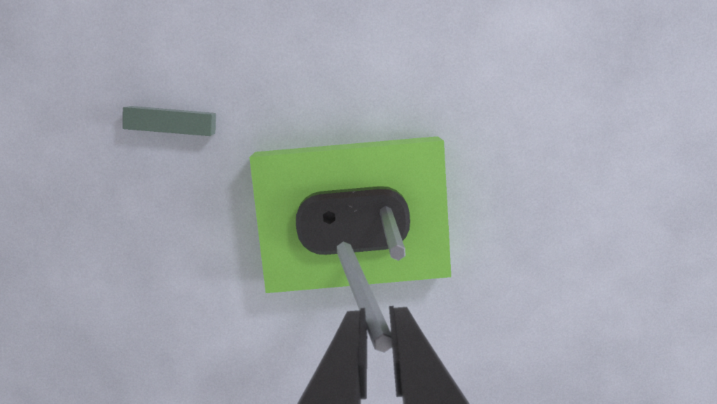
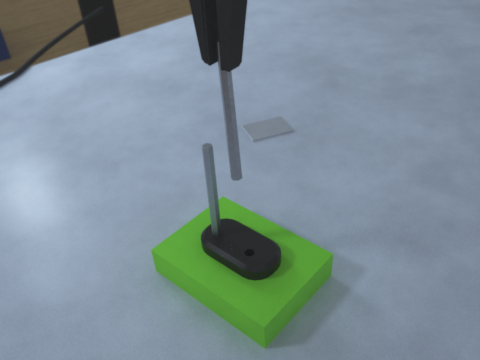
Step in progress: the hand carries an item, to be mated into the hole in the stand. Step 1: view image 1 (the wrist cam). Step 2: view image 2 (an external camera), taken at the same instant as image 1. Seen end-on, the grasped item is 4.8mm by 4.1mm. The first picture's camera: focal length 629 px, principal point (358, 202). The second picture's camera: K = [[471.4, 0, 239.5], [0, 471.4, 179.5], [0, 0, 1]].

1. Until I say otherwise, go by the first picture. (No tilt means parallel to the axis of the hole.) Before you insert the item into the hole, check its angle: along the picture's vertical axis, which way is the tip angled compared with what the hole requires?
Up

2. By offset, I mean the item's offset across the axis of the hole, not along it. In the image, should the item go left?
Yes

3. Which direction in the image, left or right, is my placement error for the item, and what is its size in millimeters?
Right, 5.2 mm

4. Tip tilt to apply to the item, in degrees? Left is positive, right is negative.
-9°

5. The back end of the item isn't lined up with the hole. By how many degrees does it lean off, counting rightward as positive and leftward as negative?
+9°

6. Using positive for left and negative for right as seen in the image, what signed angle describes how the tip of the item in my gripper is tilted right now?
9°
